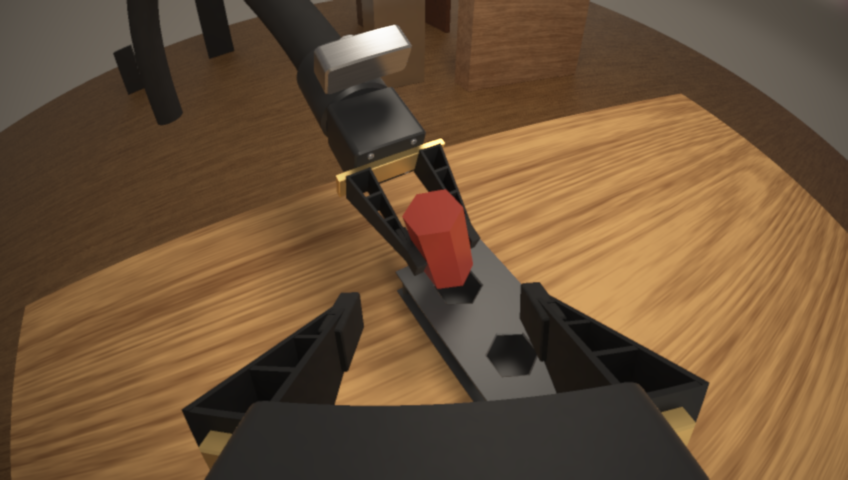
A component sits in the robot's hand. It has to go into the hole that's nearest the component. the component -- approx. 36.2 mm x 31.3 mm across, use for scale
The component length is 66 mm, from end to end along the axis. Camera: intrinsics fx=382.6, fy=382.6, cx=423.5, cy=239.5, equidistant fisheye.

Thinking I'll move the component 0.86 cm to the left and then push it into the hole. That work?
Not yet. That move goes the wrong way. Swing the component's tail end 10° to the right and 9° further from the camera, pivoting on its lower end. Move the component 0.86 cm to the right. Then guide it straight in.
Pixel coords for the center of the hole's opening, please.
(458, 285)
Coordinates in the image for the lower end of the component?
(448, 267)
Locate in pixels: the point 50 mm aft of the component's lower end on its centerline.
(436, 227)
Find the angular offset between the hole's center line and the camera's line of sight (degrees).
36°
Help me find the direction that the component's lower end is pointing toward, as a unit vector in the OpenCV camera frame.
[0.20, 0.56, 0.81]
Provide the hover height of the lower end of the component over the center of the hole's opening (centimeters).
1.97 cm
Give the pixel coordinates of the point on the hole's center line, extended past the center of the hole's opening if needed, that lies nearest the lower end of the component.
(460, 269)
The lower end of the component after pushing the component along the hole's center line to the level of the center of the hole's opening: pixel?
(447, 283)
